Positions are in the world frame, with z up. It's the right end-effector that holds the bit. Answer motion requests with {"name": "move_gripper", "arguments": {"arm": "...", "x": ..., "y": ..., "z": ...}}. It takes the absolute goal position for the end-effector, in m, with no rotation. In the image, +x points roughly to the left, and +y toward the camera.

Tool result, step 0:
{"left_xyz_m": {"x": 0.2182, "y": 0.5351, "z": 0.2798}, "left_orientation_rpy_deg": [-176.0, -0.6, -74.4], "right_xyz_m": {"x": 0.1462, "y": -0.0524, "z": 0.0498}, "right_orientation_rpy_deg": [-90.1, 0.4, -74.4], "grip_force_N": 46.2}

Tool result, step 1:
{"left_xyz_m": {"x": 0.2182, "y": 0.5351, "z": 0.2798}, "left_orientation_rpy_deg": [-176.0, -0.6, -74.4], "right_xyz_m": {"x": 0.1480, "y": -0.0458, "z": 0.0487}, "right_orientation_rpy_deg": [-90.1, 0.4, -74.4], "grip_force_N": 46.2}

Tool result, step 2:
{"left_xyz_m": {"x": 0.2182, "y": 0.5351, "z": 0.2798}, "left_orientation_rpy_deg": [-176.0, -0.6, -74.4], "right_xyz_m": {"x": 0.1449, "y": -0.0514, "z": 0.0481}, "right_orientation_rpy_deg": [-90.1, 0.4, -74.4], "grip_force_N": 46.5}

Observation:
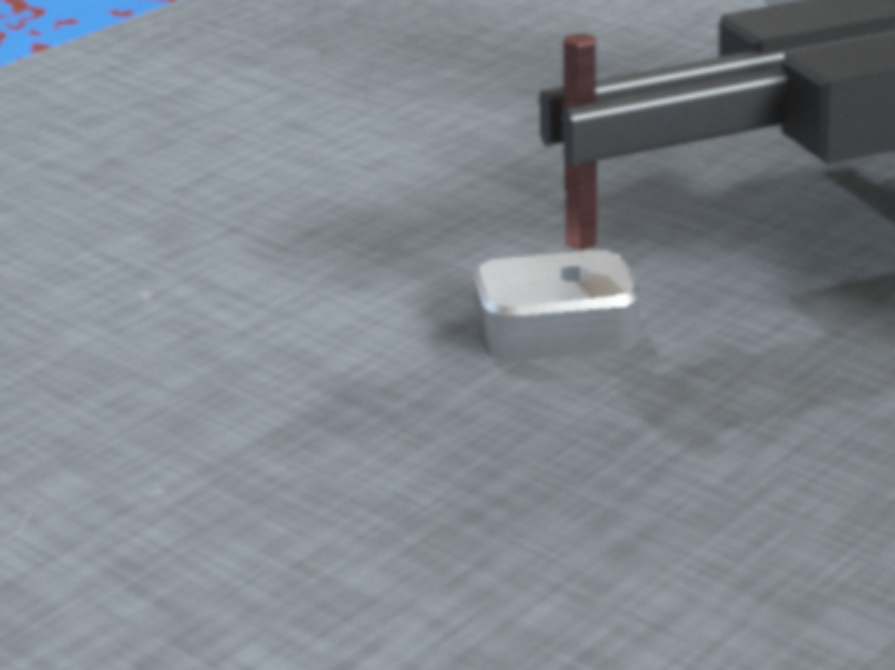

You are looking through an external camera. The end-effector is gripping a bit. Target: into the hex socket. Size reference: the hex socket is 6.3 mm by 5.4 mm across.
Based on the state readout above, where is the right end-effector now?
{"x": 0.1449, "y": -0.0514, "z": 0.0481}

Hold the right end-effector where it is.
{"name": "move_gripper", "arguments": {"arm": "right", "x": 0.1449, "y": -0.0514, "z": 0.0481}}

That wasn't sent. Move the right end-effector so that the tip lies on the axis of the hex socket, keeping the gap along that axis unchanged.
{"name": "move_gripper", "arguments": {"arm": "right", "x": 0.1465, "y": -0.0499, "z": 0.0481}}
